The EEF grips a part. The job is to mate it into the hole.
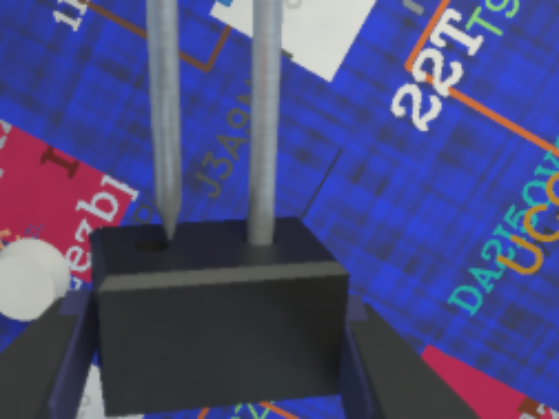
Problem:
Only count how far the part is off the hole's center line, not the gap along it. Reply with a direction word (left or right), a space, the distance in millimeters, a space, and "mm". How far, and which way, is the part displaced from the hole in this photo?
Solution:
right 3.5 mm

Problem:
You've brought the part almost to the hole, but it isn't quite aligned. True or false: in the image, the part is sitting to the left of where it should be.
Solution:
False

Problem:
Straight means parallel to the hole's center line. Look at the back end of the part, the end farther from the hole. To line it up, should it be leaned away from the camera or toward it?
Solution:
Away

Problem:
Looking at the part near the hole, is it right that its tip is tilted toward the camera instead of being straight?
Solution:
No
